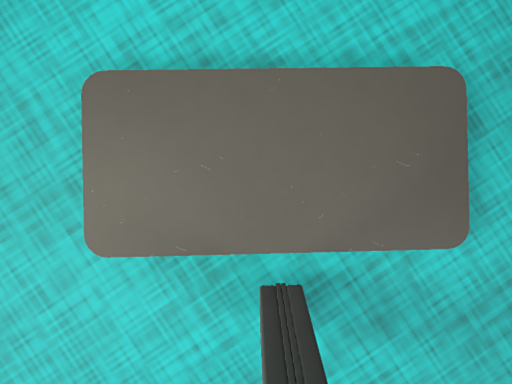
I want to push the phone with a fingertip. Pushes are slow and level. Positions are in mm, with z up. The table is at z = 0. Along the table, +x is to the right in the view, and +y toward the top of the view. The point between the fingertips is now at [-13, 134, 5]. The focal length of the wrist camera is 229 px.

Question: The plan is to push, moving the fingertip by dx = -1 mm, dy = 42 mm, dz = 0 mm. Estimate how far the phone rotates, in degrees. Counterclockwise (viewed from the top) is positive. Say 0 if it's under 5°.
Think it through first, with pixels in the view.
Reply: The push goes from [279, 302] to [277, 197].
In the view, it goes mostly up.
The center of mass is at [276, 162].
The push's line passes through the center of mass.
Pushing up, through the center of mass, slides it with almost no turn.
Answer: 0

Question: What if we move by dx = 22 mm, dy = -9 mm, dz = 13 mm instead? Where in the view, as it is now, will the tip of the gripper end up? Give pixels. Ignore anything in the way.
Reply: [347, 346]

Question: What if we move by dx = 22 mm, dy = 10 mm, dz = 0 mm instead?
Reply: [334, 276]
